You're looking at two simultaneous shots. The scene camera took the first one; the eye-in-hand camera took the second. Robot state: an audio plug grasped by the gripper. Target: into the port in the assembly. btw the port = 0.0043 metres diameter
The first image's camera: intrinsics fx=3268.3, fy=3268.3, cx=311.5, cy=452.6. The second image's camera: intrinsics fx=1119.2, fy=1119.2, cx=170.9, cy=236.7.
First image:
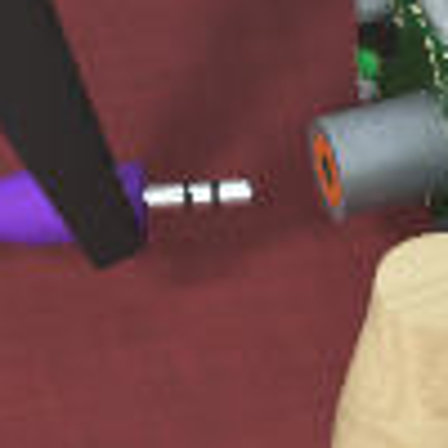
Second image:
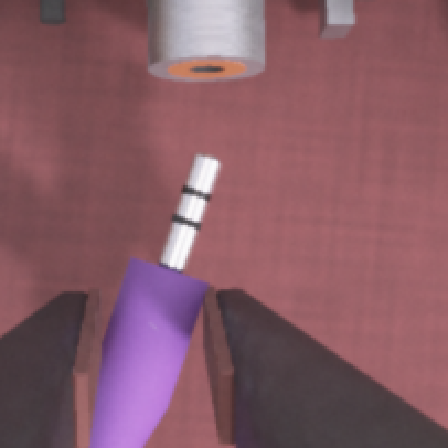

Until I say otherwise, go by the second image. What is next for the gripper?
Tilt the audio plug's back end 20 deg to the right, pivoting on its tip. Then slide it straight in.
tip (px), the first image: (252, 192)
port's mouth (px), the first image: (327, 171)
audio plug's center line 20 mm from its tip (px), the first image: (97, 203)
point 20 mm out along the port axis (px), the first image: (179, 210)
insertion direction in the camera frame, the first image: [0.94, -0.27, 0.22]
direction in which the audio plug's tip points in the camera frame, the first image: [1.00, -0.07, -0.06]
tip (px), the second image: (209, 155)
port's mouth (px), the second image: (206, 69)
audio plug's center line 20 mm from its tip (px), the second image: (153, 319)
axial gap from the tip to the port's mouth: 10.2 mm
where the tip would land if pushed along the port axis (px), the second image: (207, 69)
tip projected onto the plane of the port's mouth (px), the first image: (327, 172)

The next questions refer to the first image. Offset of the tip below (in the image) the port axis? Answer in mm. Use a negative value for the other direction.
0.1

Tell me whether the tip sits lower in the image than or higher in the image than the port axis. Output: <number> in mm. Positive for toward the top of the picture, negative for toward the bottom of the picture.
-0.1

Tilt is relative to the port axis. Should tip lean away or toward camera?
away
